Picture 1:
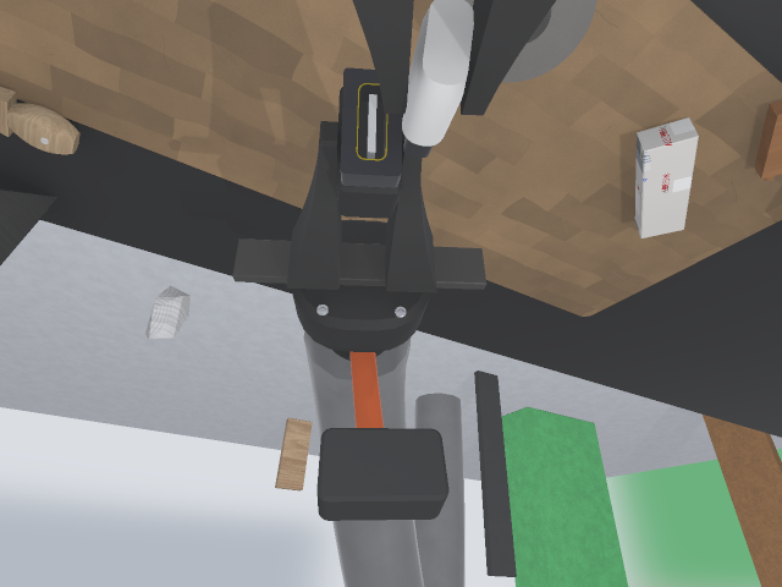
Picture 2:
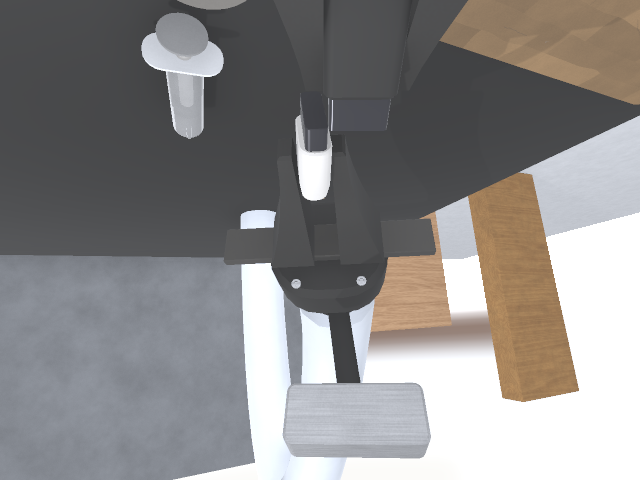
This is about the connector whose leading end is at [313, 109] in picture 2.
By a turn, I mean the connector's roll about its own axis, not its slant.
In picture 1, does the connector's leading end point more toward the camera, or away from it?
away
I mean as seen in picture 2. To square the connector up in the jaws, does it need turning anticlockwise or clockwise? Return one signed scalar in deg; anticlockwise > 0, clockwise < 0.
-7
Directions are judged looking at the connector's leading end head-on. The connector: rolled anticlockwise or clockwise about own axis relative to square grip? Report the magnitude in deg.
anticlockwise, 7 degrees
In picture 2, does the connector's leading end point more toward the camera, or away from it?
toward
